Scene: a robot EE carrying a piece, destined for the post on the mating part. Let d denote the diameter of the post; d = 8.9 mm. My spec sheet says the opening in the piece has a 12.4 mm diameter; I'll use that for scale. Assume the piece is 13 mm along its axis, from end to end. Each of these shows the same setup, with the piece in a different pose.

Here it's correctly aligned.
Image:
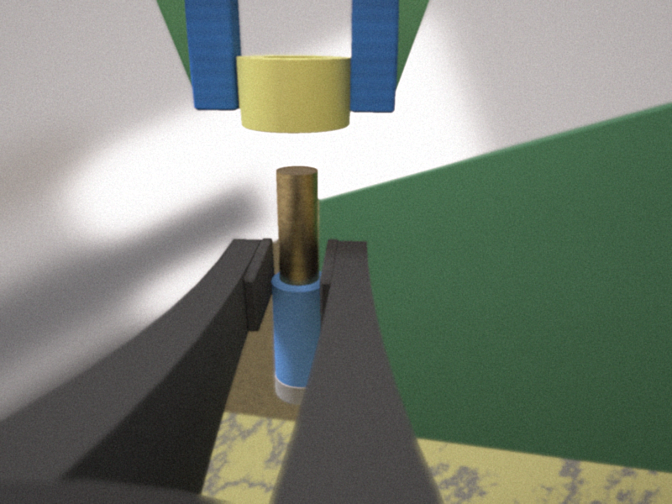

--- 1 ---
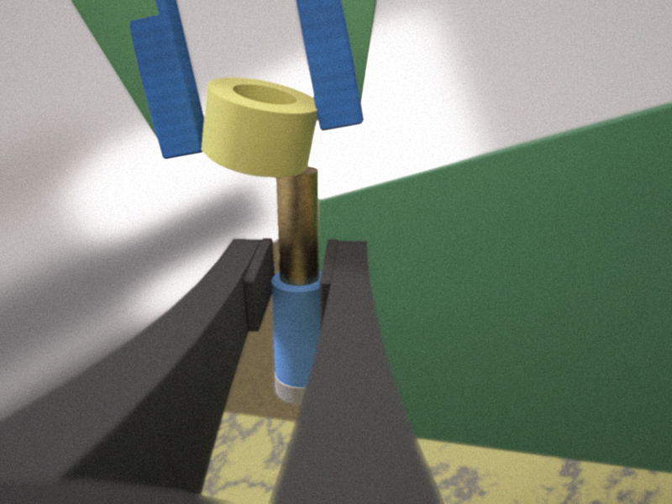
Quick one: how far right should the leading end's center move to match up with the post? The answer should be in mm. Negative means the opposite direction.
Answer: +8.2
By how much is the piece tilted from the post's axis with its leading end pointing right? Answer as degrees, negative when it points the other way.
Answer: -11
